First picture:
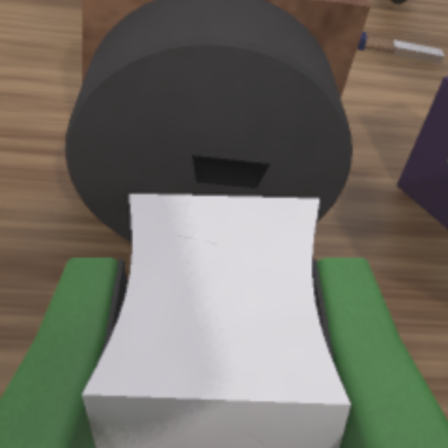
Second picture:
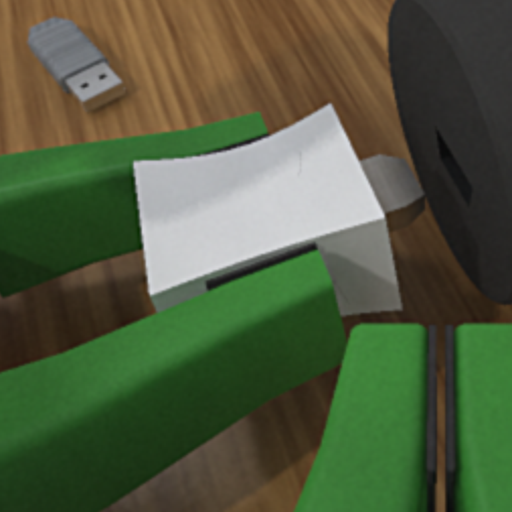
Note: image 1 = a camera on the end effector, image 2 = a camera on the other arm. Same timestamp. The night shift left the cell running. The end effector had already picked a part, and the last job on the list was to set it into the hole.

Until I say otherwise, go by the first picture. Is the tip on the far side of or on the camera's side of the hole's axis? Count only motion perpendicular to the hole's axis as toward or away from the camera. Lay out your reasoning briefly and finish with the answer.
The first picture: tip at (225, 201), hole at (228, 172)
The second picture: tip at (416, 185), hole at (453, 169)
Let g be the gap along the axis, d the offset away from the first picture's camera, and s the offset to the right in the first picture
s ≈ -1.0 mm
In the first picture it looks 6.5 mm out along the axis: 0.66 g + 0.75 d = 6.5
In the second picture it looks 8.3 mm out along the axis: 0.97 g + 0.17 d - 0.19 s = 8.3
Solving: g = 8.1 mm, d = 1.5 mm
Answer: Far side

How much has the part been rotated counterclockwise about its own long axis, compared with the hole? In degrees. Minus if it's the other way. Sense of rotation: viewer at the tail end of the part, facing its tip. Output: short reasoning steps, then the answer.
Across its tip, its midline runs from (199, 201) to (250, 202)
Matched to the hole, that would run from (199, 198) to (250, 205)
So it's rolled about 8° counterclockwise
Answer: 8

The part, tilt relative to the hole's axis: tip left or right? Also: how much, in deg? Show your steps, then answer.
Tip at (225, 201)
50 mm back along its center line: (215, 431)
If it were straight, that would be at (228, 430)
The difference has a component of 12.5 px left
At about 6.49 px/mm, that's 12.5 / 6.49 = 1.9 mm
Its tail end leans asin(1.9 / 50) = 2° that way, so its tip points right
Answer: Right, 2 degrees
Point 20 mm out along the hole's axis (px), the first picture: (230, 236)
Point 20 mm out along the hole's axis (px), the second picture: (361, 201)
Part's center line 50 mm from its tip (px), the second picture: (168, 266)
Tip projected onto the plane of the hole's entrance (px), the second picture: (452, 172)
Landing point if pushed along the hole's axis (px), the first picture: (224, 177)

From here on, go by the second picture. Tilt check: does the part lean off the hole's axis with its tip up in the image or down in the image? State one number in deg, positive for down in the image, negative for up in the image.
1
